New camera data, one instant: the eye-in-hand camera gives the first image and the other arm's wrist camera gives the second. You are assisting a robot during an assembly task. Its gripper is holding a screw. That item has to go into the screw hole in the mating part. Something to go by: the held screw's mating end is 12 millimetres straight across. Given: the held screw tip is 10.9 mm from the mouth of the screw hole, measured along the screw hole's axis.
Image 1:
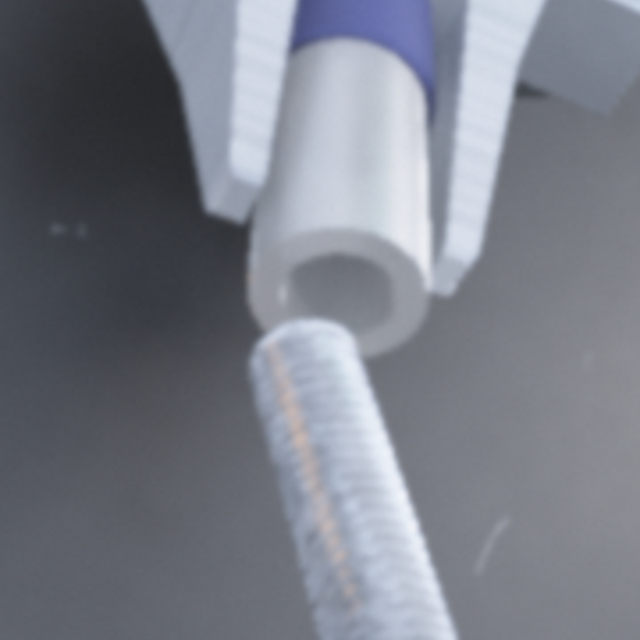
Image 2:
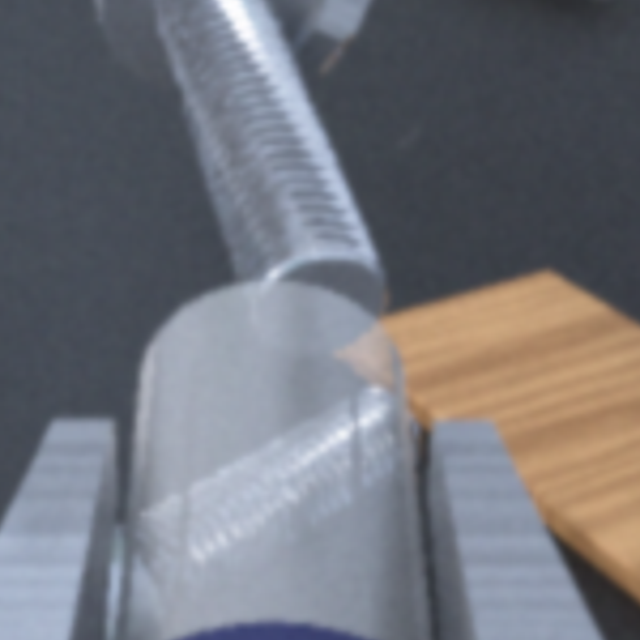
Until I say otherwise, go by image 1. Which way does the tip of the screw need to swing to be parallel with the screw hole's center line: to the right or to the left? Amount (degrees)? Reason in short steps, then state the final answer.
Tip at x=301, y=358
30 mm back along its center line: x=369, y=581
If it were straight, that would be at x=290, y=590
The difference has a component of 78.6 px to the right
At about 10.69 px/mm, that's 78.6 / 10.69 = 7.4 mm
Its back end leans asin(7.4 / 30) = 14° that way, so its tip points to the left
So: 14° right
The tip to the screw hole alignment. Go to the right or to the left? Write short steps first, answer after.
Tip at x=301, y=358, screw hole at x=339, y=296
Gap along the axis ≈ 10.9 mm
Pushed straight in, it lands at x=305, y=287
Its miss has a component of 34.2 px to the left
Scale that way ≈ 8.97 px/mm
Offset = 34.2 / 8.97 = 3.8 mm
So: right
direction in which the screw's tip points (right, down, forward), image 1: [-0.26, -0.76, 0.60]
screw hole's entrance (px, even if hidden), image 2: x=273, y=388
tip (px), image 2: x=321, y=308
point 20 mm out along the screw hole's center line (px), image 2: x=273, y=242
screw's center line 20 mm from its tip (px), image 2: x=268, y=162
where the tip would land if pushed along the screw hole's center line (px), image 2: x=324, y=392
